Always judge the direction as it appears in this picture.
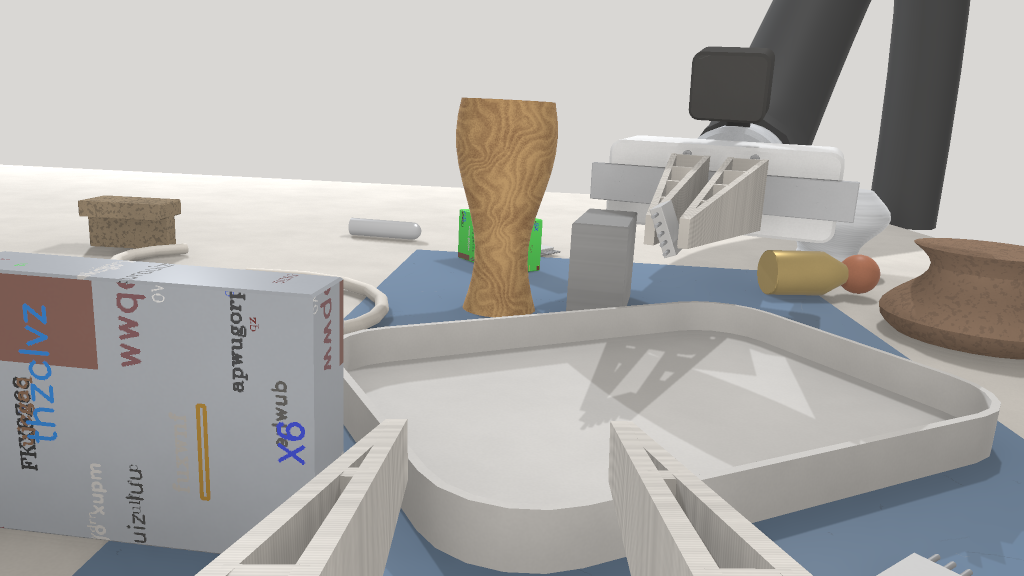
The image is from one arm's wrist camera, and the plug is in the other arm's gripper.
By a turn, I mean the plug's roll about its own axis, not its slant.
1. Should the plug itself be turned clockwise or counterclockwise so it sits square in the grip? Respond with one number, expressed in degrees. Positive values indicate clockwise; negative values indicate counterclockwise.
22
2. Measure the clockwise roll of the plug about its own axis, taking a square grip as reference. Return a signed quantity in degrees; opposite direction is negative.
-22
